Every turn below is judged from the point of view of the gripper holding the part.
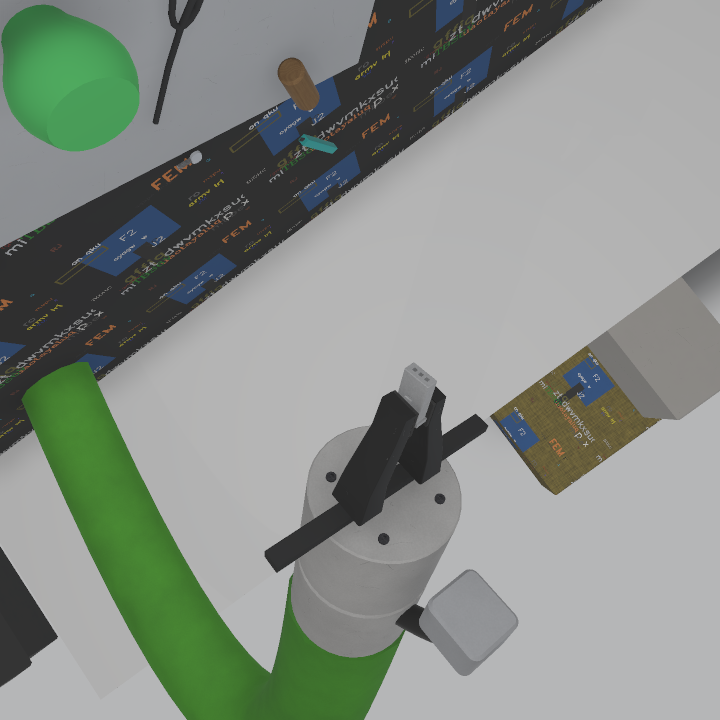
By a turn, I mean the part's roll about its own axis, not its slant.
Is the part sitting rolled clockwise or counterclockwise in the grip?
clockwise
